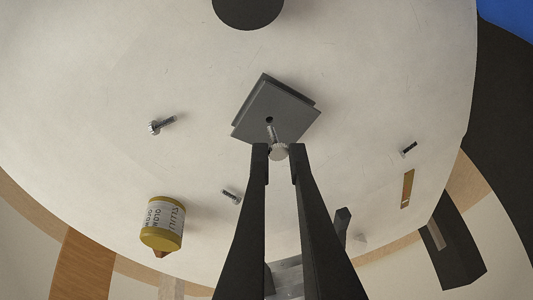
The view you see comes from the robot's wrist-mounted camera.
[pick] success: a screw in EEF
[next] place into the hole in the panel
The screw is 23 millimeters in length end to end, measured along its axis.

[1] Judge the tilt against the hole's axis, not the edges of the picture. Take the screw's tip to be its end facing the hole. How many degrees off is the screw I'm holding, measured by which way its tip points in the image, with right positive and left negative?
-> -5°
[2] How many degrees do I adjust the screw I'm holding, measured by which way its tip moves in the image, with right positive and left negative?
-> 5°
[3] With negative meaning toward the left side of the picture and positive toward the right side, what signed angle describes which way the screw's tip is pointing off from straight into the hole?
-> -5°
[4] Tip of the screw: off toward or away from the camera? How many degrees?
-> Toward, 5°
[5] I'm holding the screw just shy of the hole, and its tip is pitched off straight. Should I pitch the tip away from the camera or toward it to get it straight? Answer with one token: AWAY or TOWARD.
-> AWAY
